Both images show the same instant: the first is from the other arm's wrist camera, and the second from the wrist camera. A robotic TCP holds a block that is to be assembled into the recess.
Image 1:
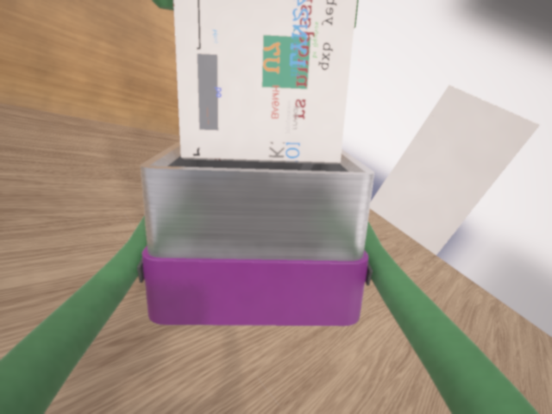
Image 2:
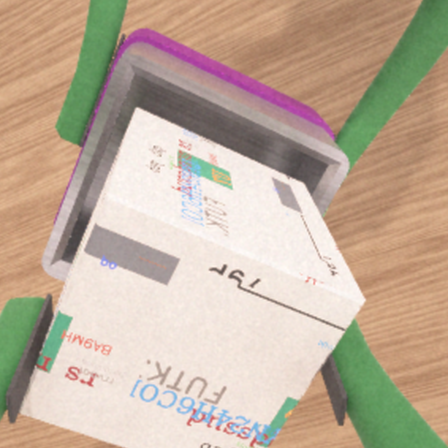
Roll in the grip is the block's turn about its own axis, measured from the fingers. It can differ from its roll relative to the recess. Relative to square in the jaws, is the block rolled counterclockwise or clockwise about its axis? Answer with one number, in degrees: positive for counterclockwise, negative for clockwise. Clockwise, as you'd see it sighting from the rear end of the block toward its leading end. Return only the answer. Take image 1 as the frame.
-23

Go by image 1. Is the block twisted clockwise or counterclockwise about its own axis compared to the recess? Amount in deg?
0°

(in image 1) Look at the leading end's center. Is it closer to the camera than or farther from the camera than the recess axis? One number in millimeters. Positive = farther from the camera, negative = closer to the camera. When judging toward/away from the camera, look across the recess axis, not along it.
2.5

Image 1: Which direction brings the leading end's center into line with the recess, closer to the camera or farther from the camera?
Closer

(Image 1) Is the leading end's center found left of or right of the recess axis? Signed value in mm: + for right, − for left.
0.6

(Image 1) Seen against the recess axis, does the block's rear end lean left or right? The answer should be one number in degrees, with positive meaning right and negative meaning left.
0

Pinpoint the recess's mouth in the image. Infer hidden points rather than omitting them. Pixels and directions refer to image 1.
[259, 151]

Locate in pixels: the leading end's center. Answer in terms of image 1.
[261, 149]

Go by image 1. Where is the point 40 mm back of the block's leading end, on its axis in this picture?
[265, 18]

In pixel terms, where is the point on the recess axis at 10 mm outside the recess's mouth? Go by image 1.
[260, 120]

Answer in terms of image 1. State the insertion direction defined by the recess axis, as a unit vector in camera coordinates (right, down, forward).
[-0.04, 0.95, 0.32]

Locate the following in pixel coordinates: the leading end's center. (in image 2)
[184, 224]

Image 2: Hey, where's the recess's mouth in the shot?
[190, 216]

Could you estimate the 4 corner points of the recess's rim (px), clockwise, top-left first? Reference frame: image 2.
[134, 75], [330, 167], [237, 331], [59, 263]

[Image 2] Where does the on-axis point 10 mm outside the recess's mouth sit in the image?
[191, 231]

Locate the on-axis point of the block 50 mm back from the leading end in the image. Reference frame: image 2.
[184, 327]

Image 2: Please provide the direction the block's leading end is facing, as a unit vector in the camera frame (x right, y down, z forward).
[-0.03, -0.46, 0.89]

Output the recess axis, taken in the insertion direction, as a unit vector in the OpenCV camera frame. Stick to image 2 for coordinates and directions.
[-0.03, -0.45, 0.89]

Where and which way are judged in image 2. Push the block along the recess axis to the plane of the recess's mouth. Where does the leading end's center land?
[184, 224]

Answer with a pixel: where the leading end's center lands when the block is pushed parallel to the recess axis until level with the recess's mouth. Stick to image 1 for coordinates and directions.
[261, 150]
